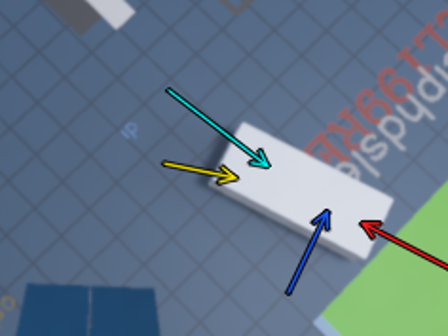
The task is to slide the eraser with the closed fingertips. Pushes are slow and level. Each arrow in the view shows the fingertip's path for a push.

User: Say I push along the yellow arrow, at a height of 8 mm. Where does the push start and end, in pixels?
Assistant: From (164, 163) to (235, 177)

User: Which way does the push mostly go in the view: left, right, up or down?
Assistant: right

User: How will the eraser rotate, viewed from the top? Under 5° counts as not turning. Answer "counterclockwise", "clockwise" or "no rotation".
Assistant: no rotation
